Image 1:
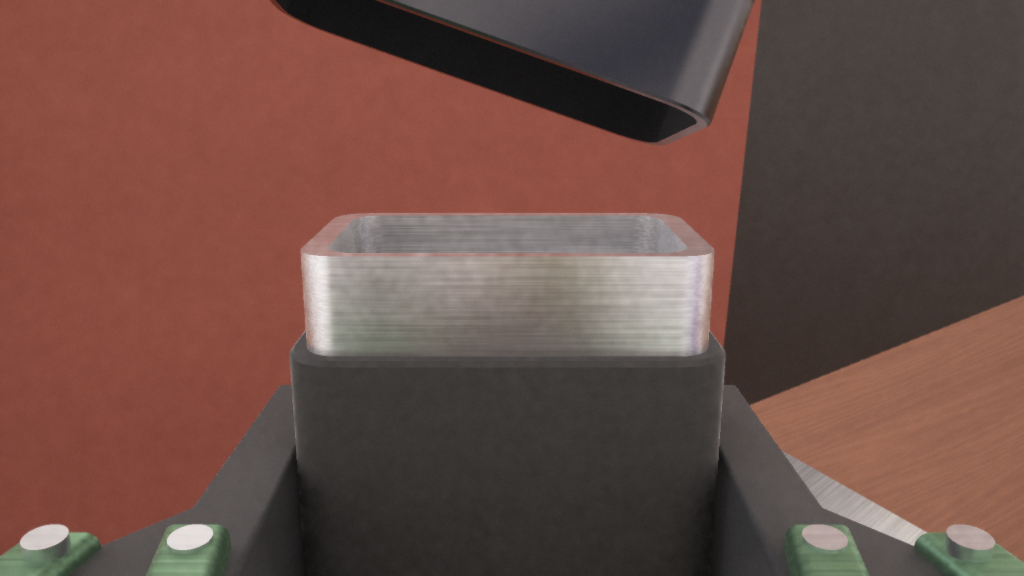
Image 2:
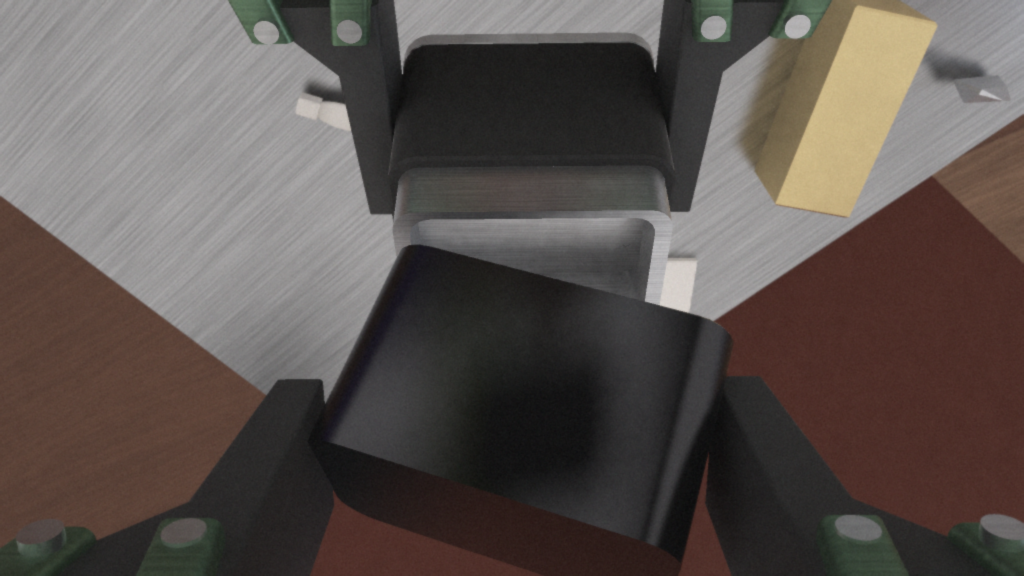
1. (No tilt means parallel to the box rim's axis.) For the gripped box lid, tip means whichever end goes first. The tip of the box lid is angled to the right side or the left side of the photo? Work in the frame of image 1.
It is angled to the left side.
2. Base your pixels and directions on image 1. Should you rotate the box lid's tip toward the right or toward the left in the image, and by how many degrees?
Toward the right, 19°
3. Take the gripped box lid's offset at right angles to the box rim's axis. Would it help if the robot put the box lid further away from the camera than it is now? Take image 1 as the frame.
Yes
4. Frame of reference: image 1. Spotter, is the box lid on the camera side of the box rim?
Yes
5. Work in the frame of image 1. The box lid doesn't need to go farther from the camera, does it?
Yes, it does.
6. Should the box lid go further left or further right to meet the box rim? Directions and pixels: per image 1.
right
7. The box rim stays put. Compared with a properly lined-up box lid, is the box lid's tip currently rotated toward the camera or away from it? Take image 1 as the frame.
The tip is rotated 11° toward the camera.
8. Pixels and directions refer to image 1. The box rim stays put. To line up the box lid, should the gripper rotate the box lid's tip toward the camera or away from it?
Rotate the tip 11° away from the camera.
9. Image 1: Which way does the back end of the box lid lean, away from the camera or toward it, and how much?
Away from the camera, 11 degrees.
